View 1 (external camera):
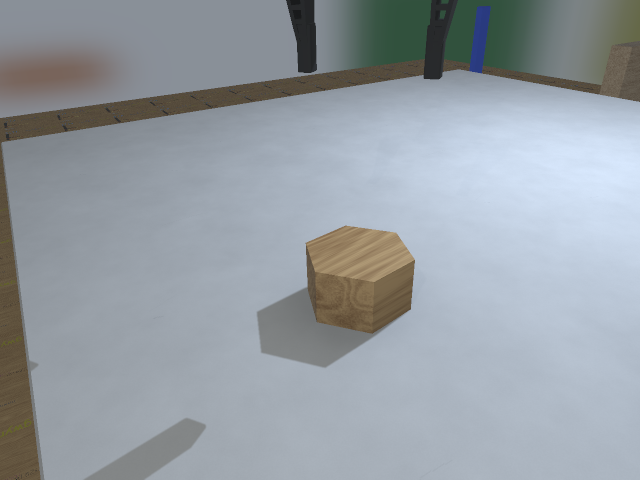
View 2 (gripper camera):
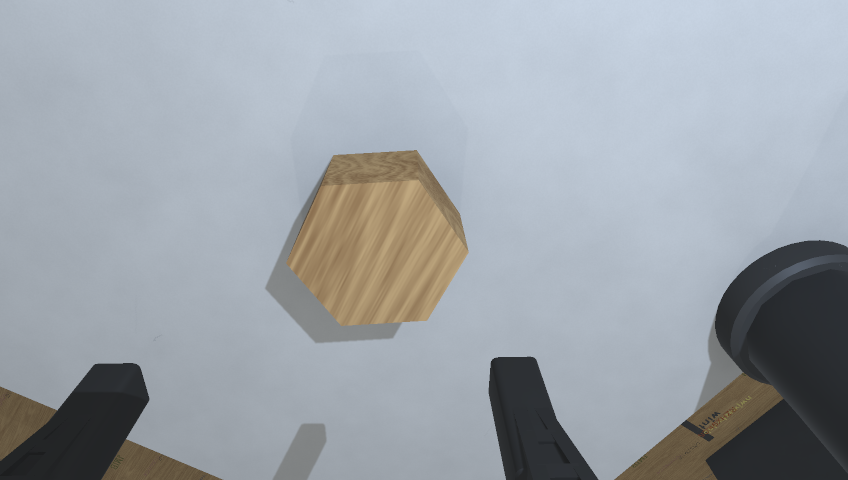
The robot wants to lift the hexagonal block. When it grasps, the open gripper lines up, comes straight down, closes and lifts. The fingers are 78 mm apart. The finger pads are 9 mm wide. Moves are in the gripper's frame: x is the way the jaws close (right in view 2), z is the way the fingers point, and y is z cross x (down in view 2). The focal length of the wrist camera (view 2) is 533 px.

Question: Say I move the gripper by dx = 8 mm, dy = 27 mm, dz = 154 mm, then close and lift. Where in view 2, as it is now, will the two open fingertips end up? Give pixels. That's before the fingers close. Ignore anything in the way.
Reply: (306, 217) and (459, 215)

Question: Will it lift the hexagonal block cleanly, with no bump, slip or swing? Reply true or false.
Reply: false
